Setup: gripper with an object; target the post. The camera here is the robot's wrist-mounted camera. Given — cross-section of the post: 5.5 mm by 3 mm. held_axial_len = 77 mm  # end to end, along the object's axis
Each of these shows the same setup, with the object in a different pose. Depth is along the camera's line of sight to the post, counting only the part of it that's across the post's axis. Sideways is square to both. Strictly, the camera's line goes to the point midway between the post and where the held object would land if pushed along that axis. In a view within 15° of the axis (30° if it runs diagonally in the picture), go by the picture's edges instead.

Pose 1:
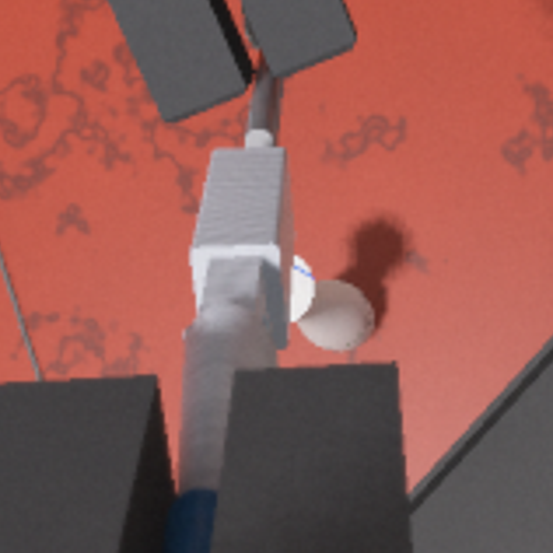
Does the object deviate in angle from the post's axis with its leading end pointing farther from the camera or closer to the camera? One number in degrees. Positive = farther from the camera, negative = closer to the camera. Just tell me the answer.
0.0
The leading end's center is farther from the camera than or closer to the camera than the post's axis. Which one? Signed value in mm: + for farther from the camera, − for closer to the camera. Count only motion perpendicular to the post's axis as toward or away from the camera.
0.0
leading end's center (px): (254, 194)
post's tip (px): (259, 154)
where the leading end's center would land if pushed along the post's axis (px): (259, 154)
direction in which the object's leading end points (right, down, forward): [-0.07, -0.53, 0.85]
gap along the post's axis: 11.6 mm

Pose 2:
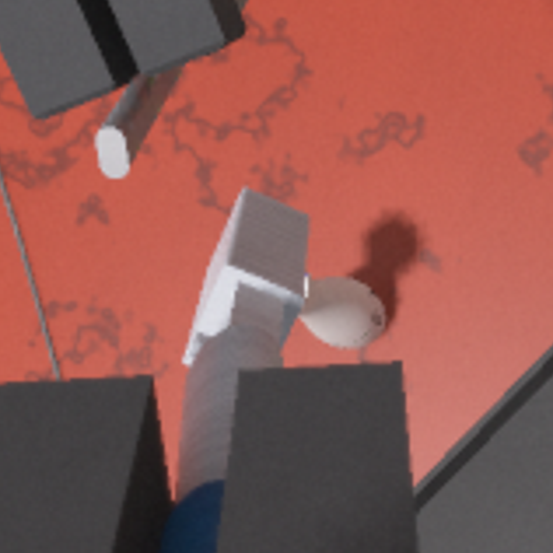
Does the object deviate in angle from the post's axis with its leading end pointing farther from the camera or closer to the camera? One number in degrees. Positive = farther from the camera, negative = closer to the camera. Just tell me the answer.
+6.6
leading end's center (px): (259, 243)
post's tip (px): (112, 153)
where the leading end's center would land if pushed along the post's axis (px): (269, 205)
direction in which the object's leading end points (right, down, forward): [-0.07, -0.45, 0.89]
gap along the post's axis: 10.3 mm

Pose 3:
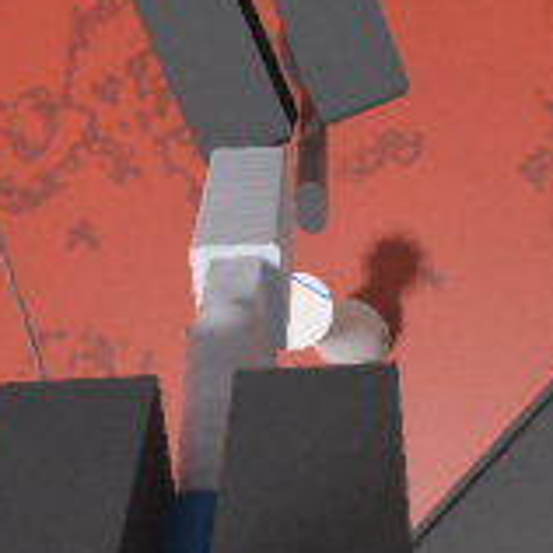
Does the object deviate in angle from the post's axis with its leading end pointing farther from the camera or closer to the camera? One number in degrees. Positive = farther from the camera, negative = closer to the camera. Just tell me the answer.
0.0
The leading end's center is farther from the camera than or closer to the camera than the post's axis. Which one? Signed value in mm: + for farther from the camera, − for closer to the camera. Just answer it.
-1.2
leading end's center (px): (254, 194)
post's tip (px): (310, 208)
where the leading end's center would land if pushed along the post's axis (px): (255, 190)
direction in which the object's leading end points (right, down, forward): [-0.07, -0.53, 0.85]
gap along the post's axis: 1.1 mm

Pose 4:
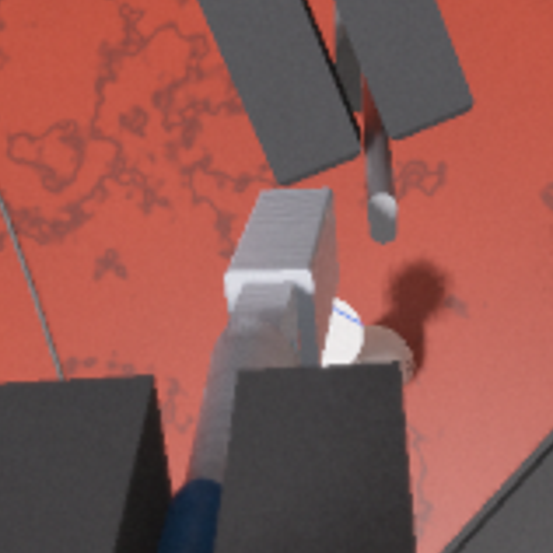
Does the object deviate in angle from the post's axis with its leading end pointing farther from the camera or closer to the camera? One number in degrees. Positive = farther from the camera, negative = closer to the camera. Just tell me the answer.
+3.1
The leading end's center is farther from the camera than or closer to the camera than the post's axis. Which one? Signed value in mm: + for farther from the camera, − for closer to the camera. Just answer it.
-0.1
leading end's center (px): (300, 235)
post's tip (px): (382, 219)
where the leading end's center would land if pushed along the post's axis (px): (301, 218)
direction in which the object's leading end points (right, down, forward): [0.00, -0.46, 0.89]
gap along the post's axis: 5.1 mm

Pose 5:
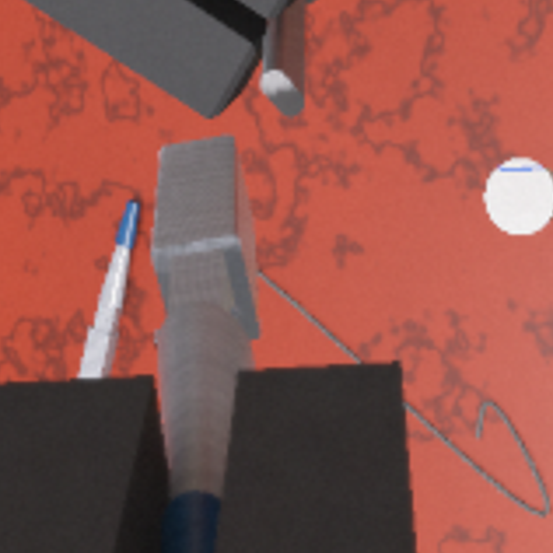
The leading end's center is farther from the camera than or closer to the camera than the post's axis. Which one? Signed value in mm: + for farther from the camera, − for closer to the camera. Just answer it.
+5.2
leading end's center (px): (207, 186)
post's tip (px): (282, 93)
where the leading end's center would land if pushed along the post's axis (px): (217, 131)
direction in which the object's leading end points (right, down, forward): [-0.14, -0.54, 0.83]
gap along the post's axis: 15.6 mm

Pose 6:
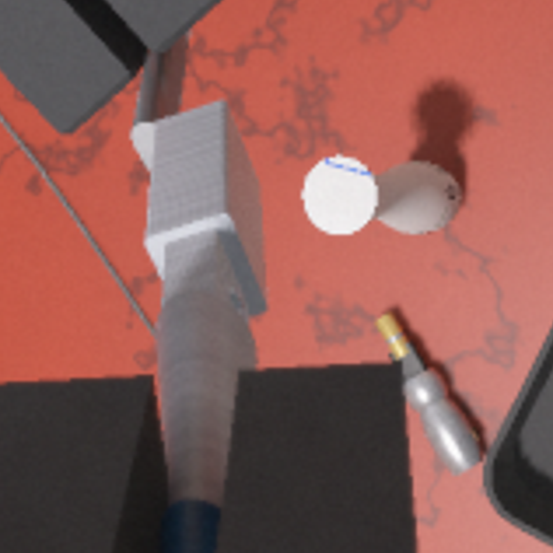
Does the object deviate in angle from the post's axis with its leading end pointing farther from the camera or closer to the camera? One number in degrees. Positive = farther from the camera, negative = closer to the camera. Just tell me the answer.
+1.2
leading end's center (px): (208, 154)
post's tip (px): (152, 148)
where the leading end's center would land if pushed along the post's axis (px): (209, 146)
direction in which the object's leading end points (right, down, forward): [-0.14, -0.59, 0.80]
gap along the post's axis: 2.0 mm

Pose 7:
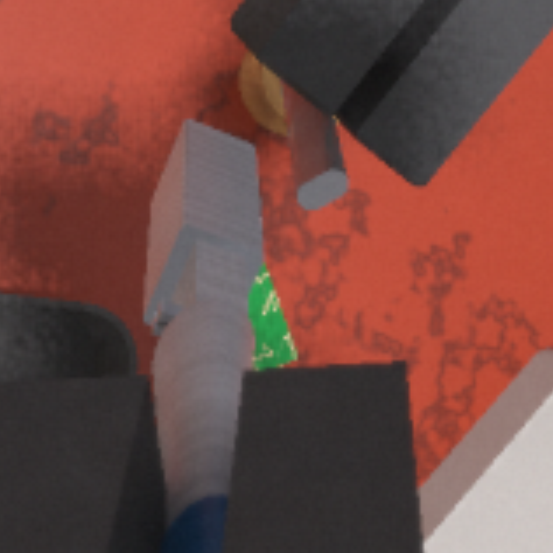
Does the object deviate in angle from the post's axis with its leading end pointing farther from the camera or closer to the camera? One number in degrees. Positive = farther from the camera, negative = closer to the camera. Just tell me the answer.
0.0
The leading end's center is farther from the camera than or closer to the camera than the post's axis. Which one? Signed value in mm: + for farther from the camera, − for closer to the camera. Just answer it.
-2.5
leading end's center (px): (203, 175)
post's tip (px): (322, 190)
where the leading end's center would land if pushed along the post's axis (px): (203, 174)
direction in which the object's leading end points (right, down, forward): [-0.15, -0.56, 0.82]
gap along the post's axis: 0.2 mm

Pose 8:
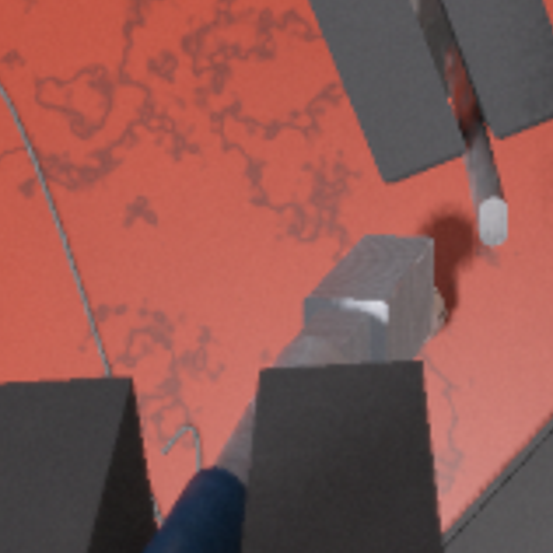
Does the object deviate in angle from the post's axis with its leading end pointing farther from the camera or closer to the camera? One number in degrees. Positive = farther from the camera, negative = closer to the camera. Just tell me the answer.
+13.1
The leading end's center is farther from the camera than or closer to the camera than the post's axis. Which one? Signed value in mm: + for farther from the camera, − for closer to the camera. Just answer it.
+0.9
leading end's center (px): (398, 282)
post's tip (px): (493, 222)
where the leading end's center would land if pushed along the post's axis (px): (395, 246)
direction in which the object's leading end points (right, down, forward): [0.15, -0.38, 0.91]
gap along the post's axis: 8.8 mm
